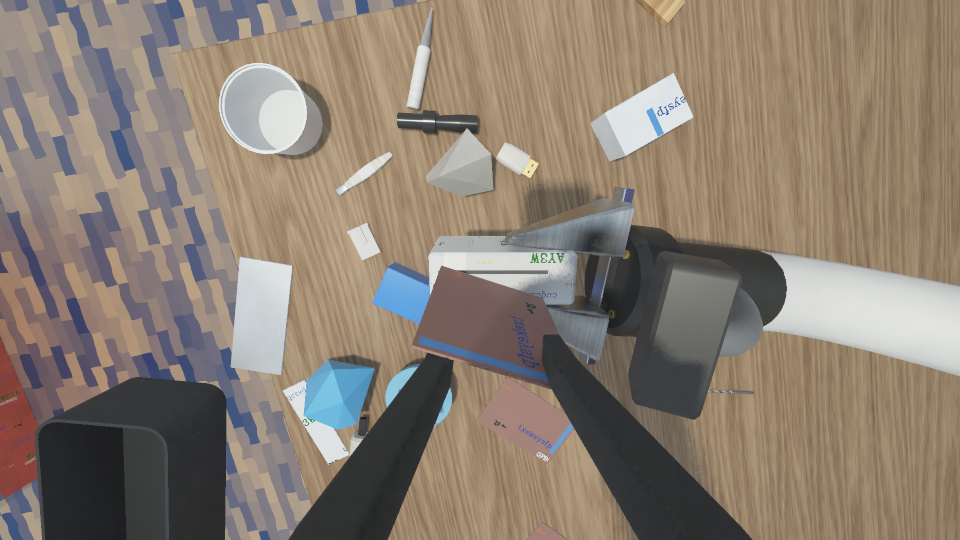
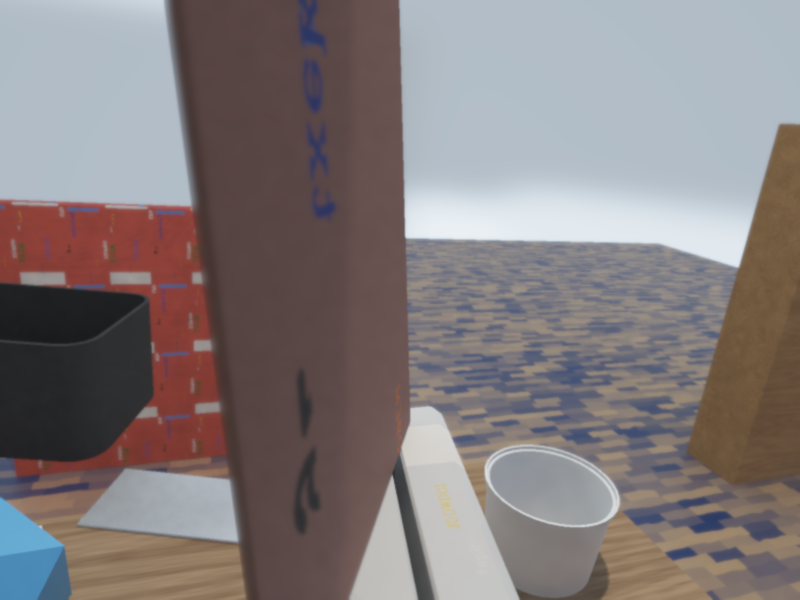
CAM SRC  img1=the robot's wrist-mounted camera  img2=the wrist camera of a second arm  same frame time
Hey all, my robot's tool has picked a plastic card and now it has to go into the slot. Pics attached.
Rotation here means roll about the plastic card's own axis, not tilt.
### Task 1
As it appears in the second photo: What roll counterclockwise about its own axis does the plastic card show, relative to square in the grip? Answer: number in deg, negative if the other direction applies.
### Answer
-18

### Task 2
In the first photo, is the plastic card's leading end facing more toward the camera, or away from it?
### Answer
Away
